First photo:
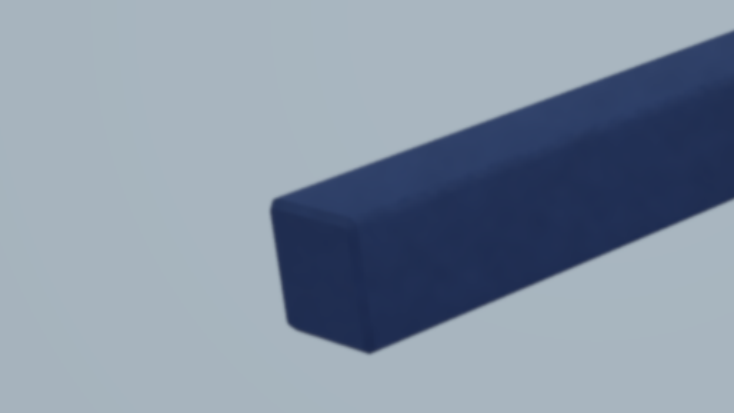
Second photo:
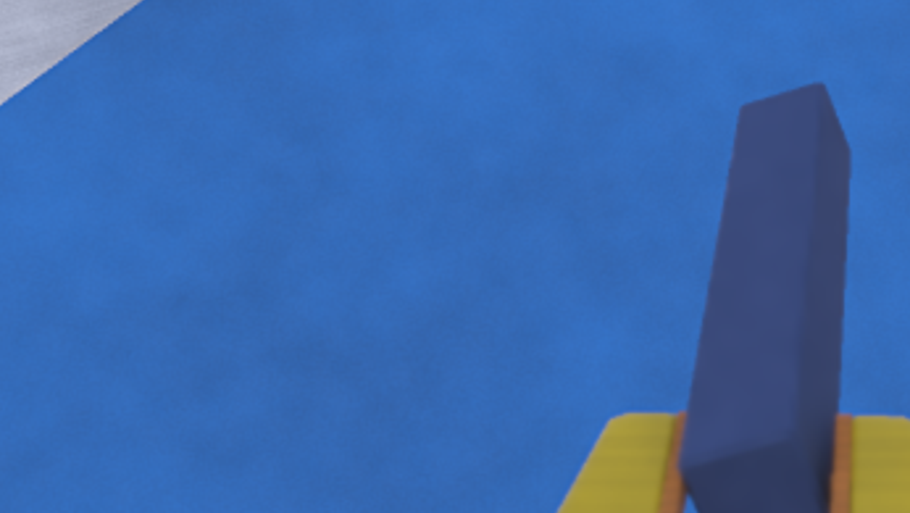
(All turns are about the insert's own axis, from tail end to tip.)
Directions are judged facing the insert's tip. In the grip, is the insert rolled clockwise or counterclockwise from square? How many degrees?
Clockwise, 19°

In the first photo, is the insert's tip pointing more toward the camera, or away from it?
Toward

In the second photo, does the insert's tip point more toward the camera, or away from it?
Away
